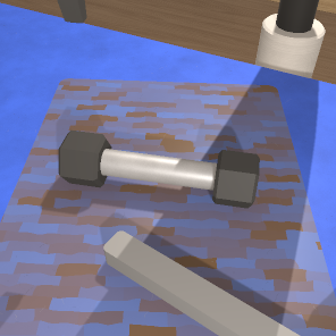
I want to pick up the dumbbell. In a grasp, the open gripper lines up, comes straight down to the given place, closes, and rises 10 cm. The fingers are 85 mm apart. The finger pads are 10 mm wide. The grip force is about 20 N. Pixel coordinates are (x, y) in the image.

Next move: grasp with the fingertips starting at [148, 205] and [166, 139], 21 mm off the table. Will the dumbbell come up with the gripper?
Yes.
